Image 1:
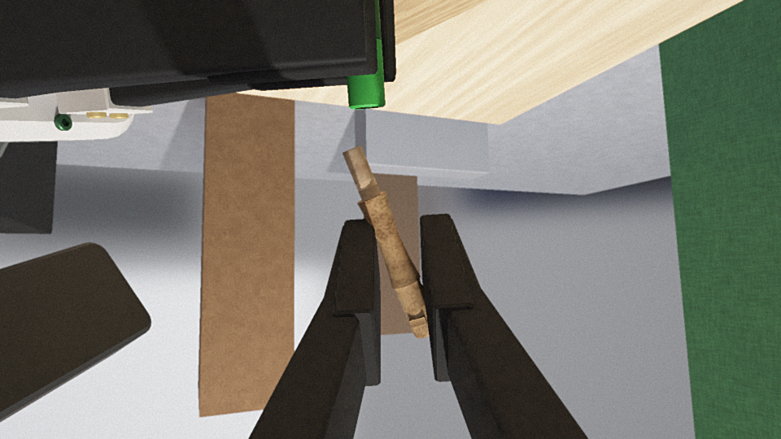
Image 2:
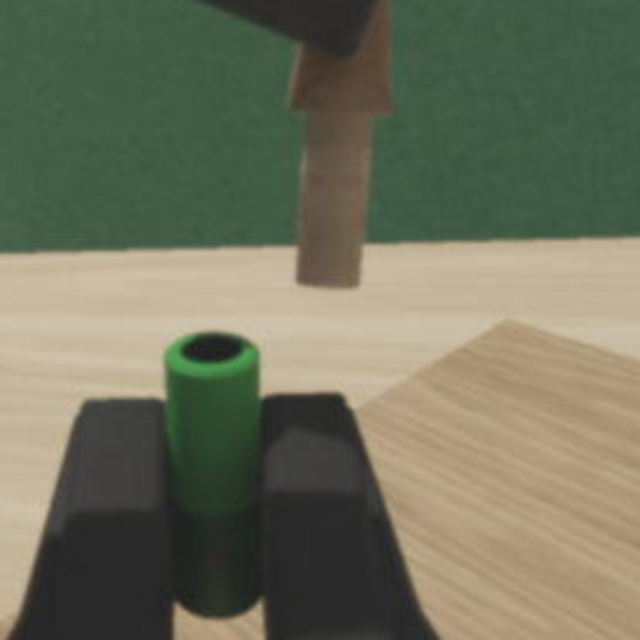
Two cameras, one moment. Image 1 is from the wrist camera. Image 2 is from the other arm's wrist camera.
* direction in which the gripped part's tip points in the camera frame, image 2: [-0.04, 0.98, 0.20]
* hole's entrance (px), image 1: (367, 107)
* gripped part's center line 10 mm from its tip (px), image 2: (337, 142)
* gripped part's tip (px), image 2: (327, 285)
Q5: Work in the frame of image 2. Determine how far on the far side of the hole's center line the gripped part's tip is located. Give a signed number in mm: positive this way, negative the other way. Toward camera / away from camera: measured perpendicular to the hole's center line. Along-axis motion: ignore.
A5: -6.7
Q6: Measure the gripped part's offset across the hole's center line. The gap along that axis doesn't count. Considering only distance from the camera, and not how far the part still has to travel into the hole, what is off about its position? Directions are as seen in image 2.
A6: It is too close to the camera
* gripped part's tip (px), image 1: (351, 148)
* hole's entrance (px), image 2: (211, 349)
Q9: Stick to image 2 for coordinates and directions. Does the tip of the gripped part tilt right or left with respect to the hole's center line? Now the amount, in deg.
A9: 4 degrees left
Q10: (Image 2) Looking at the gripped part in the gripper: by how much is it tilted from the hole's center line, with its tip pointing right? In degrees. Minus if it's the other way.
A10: -4
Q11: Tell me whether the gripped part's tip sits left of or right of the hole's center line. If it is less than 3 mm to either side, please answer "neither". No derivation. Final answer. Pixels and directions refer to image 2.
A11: right
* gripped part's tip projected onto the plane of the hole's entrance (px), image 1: (348, 112)
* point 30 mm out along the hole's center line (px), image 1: (377, 248)
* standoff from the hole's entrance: 8.4 mm
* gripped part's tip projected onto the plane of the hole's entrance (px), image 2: (325, 389)
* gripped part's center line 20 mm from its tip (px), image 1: (384, 227)
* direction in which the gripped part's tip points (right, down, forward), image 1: [-0.37, -0.91, -0.16]
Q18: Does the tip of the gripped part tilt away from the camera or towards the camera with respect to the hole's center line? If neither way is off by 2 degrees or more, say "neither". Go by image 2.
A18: towards
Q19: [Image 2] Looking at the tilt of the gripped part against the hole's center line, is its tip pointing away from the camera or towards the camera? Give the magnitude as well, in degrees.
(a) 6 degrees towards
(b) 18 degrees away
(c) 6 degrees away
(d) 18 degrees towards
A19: d
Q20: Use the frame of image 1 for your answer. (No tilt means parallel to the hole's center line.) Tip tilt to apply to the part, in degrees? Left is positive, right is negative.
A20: -18°
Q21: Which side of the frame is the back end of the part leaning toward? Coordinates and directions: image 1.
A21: Right
